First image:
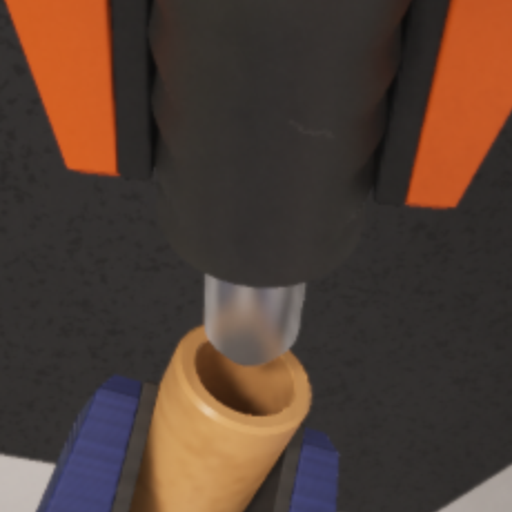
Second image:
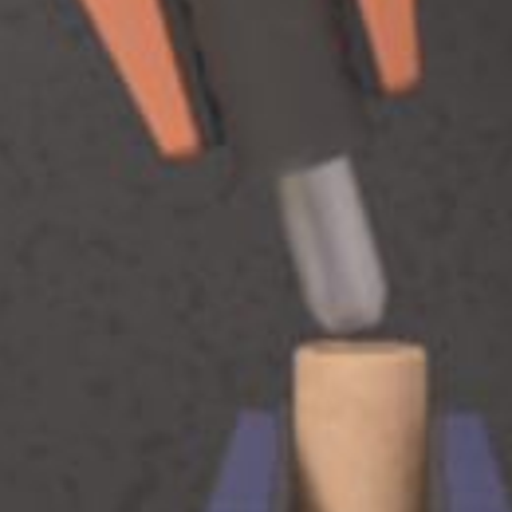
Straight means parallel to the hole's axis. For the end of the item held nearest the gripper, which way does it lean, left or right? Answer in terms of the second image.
left
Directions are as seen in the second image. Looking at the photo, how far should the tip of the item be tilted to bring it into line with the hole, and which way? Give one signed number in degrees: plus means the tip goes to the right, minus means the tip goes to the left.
-17°
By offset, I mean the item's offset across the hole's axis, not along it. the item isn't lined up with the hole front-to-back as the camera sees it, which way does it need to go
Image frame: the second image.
forward, toward the camera
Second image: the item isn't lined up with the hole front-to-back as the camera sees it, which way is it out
back, away from the camera
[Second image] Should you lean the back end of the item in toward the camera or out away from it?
away
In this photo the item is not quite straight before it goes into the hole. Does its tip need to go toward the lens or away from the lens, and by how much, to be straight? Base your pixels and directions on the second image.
Toward the lens, 11°
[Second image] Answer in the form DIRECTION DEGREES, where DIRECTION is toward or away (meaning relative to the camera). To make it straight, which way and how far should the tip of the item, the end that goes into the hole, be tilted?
toward 11
